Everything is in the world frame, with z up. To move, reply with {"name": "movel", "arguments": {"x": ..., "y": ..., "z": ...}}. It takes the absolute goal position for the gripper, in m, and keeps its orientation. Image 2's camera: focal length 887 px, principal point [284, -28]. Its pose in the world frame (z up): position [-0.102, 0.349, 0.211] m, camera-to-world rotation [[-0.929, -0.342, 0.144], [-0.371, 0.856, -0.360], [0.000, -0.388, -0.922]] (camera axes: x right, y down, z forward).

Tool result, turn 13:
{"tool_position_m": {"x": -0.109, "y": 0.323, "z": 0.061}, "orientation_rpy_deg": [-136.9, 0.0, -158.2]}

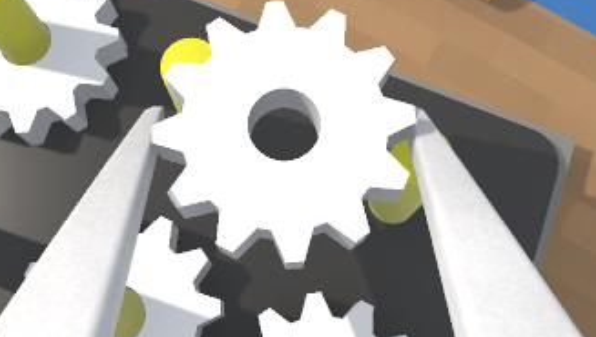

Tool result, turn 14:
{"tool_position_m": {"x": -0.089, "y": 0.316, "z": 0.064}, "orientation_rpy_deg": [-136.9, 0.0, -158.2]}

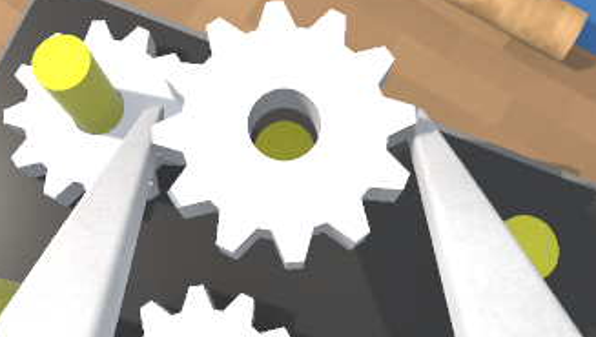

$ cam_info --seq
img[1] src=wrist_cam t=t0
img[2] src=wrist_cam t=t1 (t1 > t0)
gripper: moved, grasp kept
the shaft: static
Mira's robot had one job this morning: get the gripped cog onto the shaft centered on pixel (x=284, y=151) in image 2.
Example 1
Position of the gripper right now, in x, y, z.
{"x": -0.089, "y": 0.316, "z": 0.064}

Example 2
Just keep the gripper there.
{"name": "movel", "arguments": {"x": -0.089, "y": 0.316, "z": 0.064}}

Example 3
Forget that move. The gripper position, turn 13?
{"x": -0.109, "y": 0.323, "z": 0.061}

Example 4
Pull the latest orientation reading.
[-136.9, 0.0, -158.2]
